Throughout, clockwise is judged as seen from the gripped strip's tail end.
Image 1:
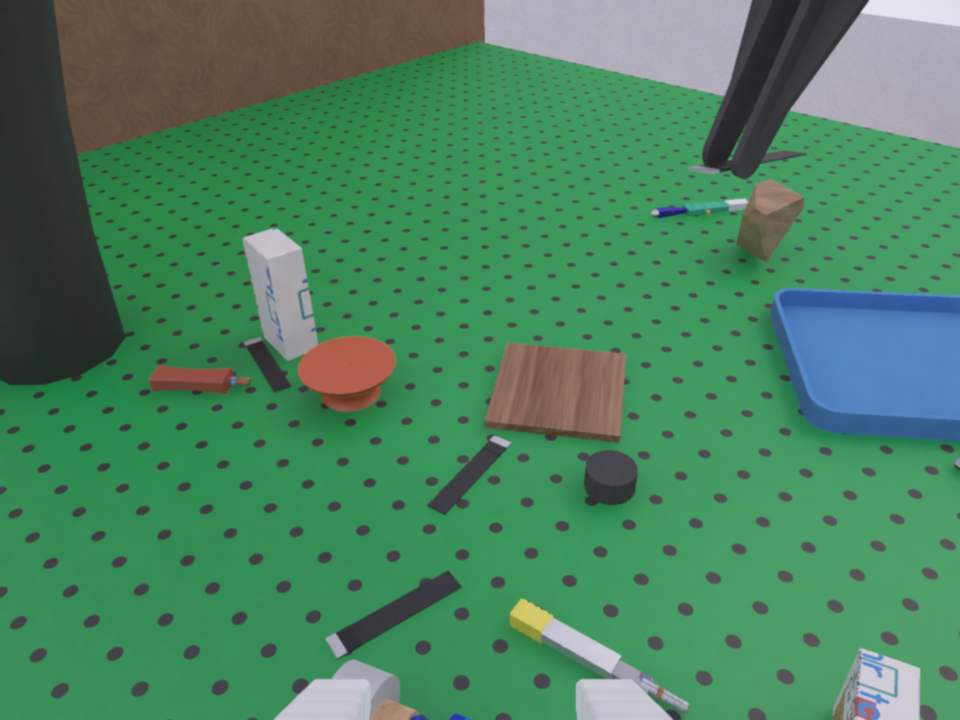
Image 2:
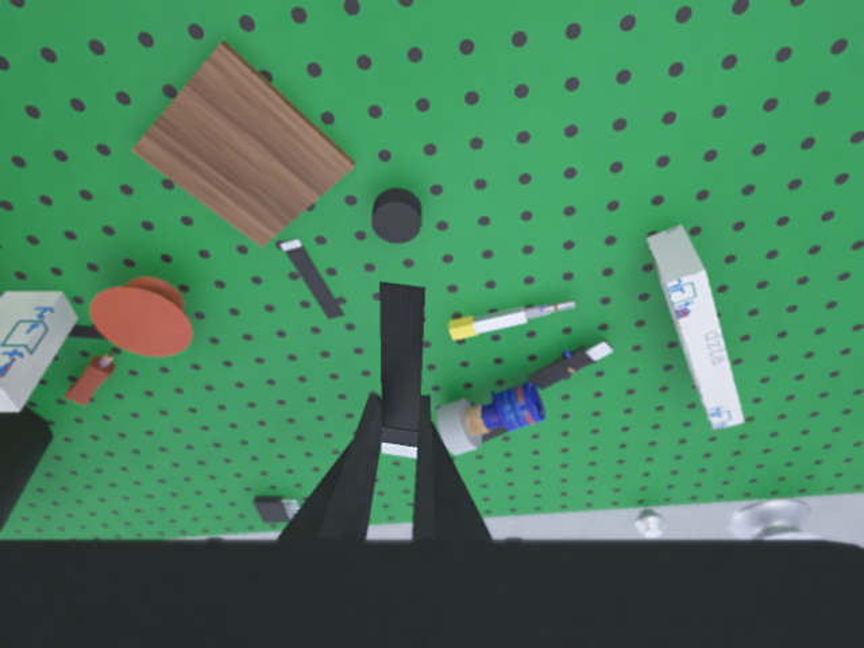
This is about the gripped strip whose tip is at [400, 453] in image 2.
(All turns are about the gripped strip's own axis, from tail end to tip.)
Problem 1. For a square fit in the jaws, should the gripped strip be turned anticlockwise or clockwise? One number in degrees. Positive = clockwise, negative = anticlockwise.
-9
